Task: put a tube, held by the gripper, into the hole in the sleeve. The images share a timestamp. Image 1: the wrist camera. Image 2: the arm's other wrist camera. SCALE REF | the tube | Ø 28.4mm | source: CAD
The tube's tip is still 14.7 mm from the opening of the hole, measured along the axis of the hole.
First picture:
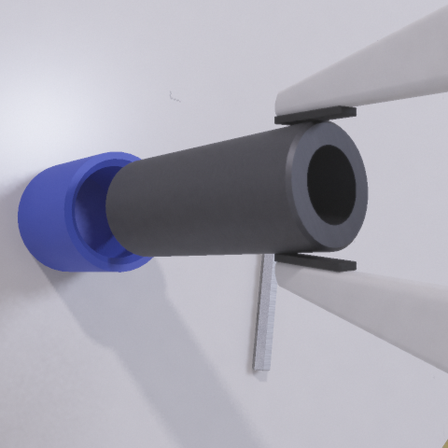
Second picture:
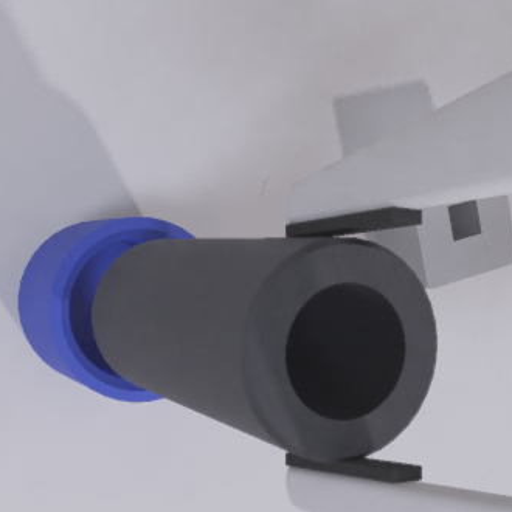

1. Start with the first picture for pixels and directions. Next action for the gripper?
It's lined up and straight, so guide it straight in.
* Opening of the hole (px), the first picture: (121, 211)
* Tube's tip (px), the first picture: (149, 207)
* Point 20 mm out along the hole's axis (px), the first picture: (160, 206)
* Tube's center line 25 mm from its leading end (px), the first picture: (205, 200)
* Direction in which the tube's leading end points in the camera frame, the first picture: [-0.73, 0.10, 0.68]
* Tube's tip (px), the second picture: (166, 315)
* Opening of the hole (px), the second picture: (142, 310)
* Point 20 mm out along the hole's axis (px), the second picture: (176, 317)
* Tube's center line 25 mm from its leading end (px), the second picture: (218, 325)
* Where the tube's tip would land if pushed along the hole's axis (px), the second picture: (142, 310)
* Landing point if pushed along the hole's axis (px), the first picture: (121, 211)
